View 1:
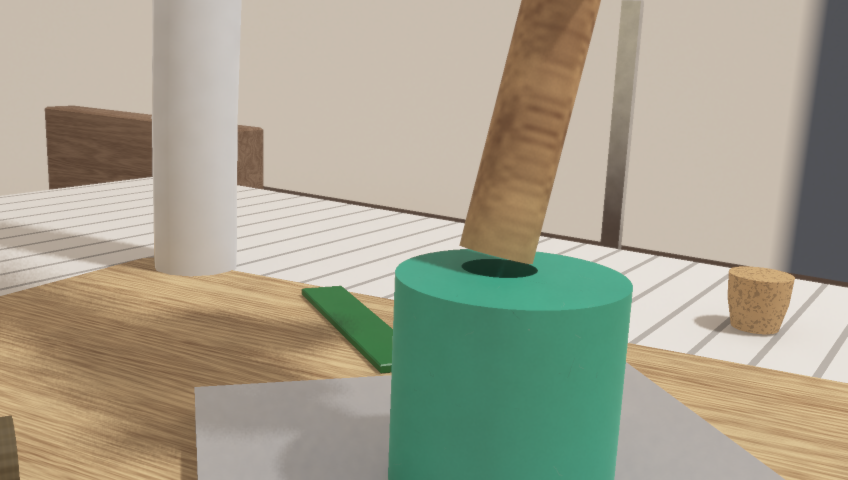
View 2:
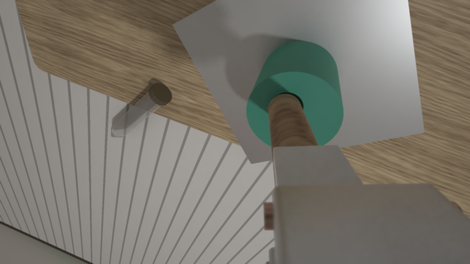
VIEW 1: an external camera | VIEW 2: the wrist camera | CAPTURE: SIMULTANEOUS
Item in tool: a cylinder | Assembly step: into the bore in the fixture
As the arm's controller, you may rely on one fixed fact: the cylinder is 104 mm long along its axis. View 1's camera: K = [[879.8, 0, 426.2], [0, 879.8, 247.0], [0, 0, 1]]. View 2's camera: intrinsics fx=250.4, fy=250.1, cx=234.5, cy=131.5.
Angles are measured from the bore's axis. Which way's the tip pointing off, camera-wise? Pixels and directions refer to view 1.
Toward the camera.
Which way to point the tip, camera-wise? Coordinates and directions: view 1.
Away from the camera.
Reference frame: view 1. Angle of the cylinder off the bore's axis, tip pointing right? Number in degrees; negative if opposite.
-11
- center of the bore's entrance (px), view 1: (499, 268)
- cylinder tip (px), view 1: (495, 254)
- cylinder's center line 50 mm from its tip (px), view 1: (537, 92)
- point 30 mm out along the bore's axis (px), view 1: (505, 169)
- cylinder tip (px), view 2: (284, 109)
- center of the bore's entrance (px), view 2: (286, 106)
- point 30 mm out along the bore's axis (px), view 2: (282, 131)
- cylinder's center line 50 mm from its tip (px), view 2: (293, 142)
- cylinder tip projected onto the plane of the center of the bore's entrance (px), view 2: (285, 106)
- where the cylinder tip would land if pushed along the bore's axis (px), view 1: (495, 267)
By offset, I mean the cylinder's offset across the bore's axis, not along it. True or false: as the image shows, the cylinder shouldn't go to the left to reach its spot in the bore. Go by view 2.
True
